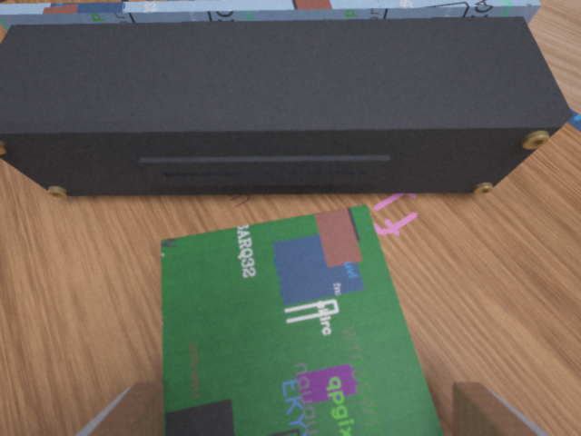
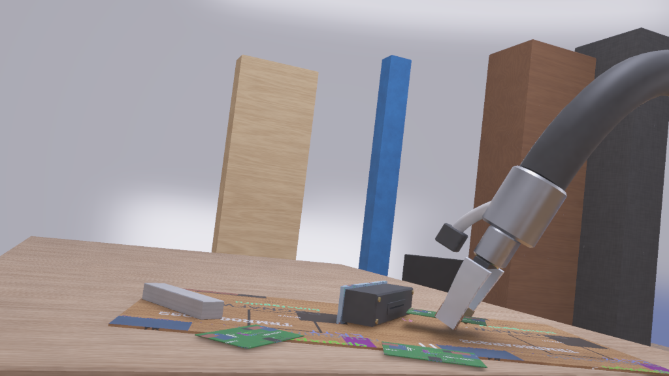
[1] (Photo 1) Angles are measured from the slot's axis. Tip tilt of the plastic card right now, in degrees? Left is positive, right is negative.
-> +11°

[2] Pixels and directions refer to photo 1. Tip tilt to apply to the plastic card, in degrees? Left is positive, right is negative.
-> -11°

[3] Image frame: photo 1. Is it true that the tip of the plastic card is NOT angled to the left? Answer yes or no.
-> no

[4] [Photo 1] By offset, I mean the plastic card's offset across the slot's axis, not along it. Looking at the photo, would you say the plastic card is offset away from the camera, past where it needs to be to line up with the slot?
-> Yes

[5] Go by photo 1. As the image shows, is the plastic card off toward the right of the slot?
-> Yes

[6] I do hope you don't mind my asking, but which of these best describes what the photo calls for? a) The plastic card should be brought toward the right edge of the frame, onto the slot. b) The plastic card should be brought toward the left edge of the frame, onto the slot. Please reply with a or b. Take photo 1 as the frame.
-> b

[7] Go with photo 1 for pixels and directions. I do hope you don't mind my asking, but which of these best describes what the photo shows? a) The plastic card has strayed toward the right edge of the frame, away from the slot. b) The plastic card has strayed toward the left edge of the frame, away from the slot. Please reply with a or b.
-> a
